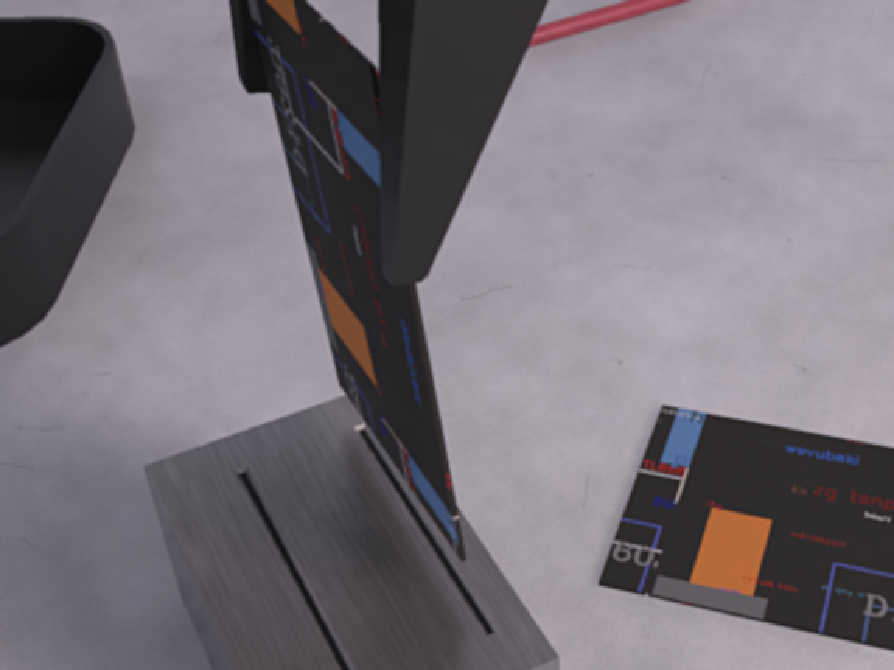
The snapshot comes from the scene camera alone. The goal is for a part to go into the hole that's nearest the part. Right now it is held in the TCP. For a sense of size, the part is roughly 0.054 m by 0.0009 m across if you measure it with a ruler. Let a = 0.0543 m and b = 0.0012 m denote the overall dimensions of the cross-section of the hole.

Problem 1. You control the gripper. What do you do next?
Tilt the part's back end 4 deg right and 3 deg closer to the camera, pivoting on its leading end. Shift the part 3 mm right and 7 mm closer to the camera. Then push it straight in.
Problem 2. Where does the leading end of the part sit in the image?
x=397, y=466
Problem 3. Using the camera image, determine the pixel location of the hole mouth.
x=420, y=521
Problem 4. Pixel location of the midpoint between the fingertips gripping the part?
x=323, y=175
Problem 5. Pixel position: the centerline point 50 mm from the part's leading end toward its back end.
x=345, y=220
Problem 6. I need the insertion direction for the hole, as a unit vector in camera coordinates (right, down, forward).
[0.05, 0.75, 0.66]
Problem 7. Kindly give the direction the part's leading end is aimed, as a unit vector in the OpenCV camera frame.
[0.12, 0.77, 0.62]
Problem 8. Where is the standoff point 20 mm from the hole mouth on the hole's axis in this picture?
x=411, y=437
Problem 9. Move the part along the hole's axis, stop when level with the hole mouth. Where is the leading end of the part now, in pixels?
x=401, y=495
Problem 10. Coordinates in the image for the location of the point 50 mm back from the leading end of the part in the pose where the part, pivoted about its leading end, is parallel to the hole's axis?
x=368, y=227
